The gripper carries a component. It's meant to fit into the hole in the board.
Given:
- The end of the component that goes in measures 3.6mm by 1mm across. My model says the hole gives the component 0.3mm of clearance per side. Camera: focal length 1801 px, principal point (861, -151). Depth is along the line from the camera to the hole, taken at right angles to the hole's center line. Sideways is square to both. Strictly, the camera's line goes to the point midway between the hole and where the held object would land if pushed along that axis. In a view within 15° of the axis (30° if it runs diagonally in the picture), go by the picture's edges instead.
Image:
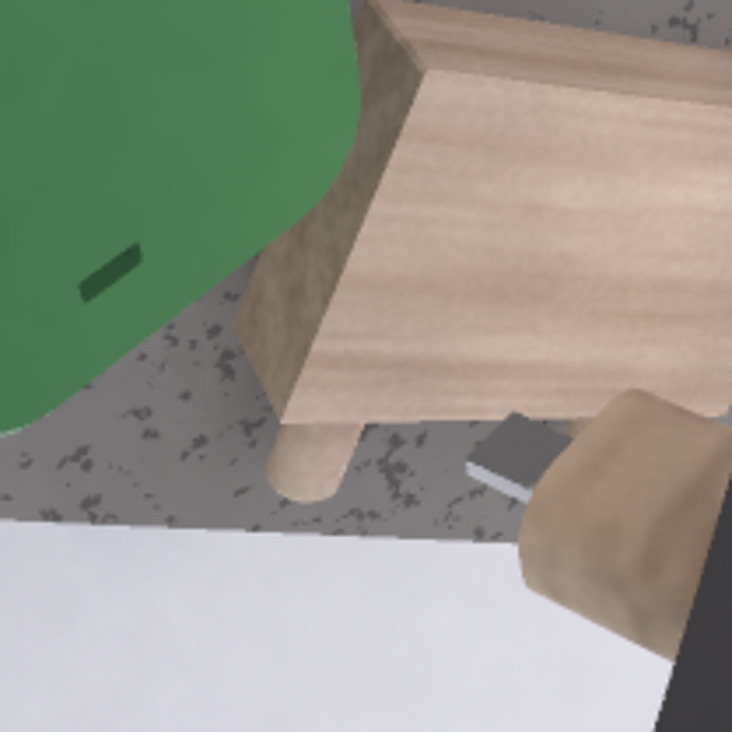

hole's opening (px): (111, 272)
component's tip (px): (490, 442)
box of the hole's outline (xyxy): [77, 240, 143, 305]
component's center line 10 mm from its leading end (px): (660, 521)
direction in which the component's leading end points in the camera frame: [-0.87, -0.22, 0.45]
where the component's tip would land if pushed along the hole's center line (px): (99, 248)
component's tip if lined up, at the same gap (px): (498, 466)

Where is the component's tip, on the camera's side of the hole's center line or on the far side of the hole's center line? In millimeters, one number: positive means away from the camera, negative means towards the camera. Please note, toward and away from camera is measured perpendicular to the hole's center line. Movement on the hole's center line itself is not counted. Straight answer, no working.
-1.8

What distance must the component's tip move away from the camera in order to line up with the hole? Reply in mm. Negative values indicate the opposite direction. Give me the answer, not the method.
1.8

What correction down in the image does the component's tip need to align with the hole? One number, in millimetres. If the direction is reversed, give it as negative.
0.8

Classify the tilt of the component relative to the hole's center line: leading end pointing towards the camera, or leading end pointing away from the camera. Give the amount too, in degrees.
away, 2°
